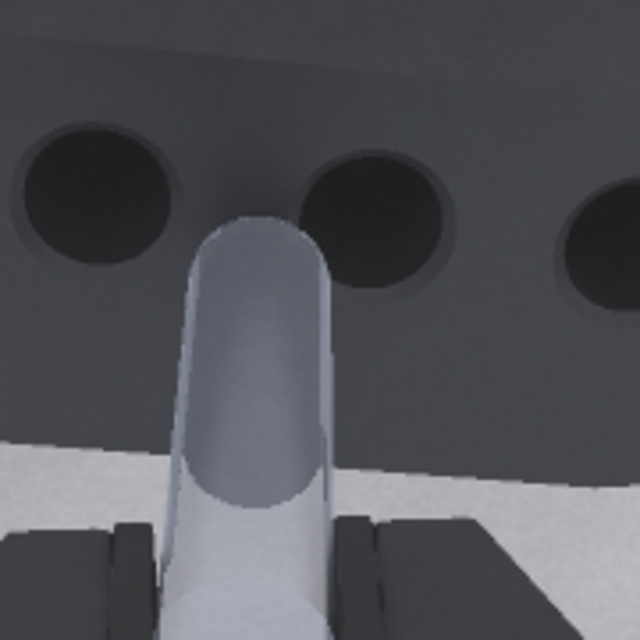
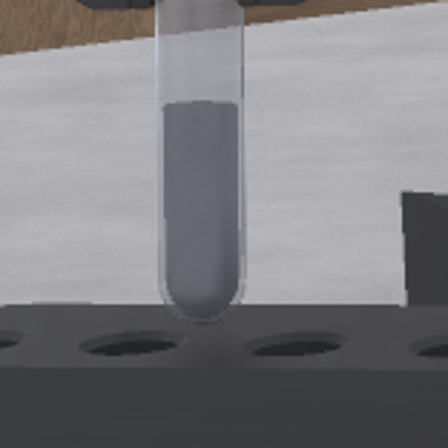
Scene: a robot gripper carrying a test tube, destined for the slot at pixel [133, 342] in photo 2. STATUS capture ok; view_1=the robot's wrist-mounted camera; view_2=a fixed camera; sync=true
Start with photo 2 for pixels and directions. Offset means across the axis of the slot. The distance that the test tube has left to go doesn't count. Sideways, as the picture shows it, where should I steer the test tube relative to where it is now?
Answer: Further left
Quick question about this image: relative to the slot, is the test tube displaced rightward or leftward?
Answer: It's displaced rightward.
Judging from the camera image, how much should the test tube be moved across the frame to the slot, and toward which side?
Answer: 8 mm toward the left
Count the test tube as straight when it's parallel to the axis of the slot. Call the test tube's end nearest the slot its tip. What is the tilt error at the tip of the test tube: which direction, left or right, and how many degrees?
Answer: Left, 3°
